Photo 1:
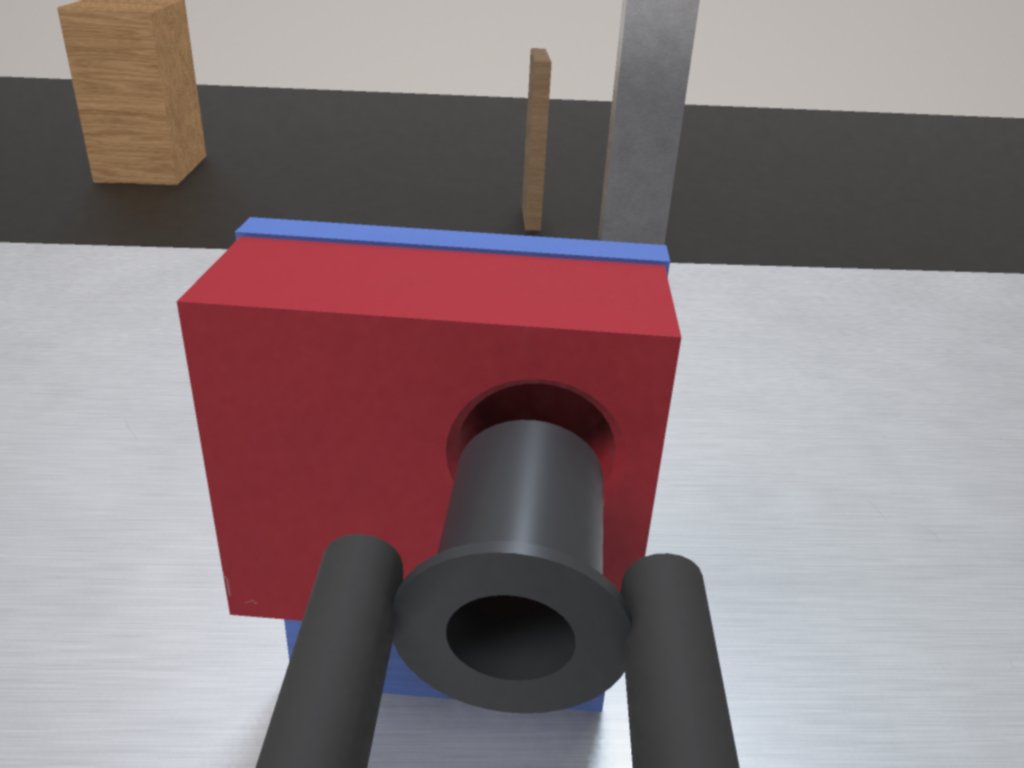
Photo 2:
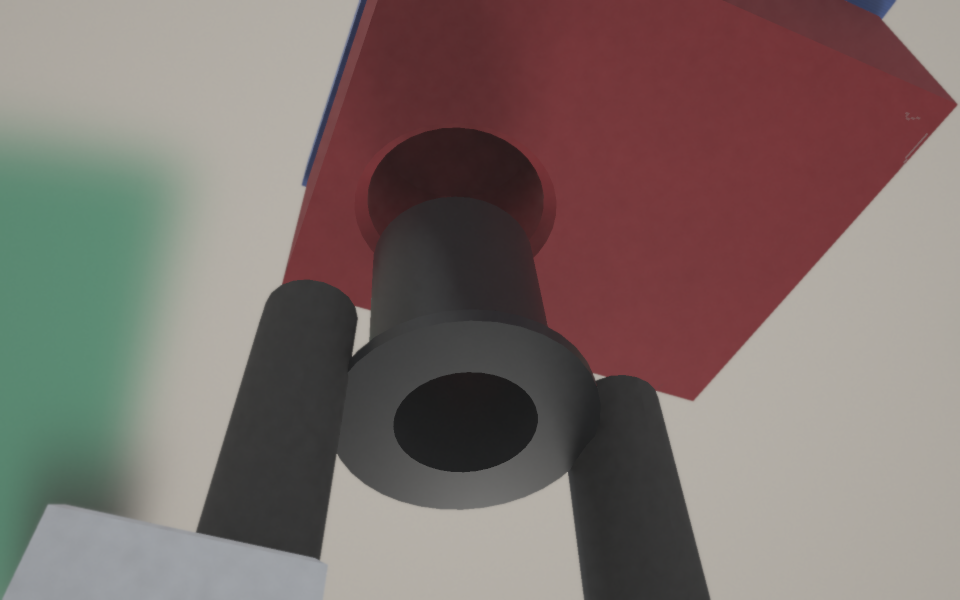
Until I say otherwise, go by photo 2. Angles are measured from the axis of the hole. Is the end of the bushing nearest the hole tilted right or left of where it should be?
left

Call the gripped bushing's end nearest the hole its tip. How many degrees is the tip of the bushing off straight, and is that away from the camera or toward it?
4°, away from the camera

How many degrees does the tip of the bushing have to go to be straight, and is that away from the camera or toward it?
4°, toward the camera

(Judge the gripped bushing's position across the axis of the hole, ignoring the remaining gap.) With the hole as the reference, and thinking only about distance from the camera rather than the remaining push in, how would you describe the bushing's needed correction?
Closer to the camera

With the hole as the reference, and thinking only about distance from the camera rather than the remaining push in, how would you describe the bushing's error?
Further from the camera than the target
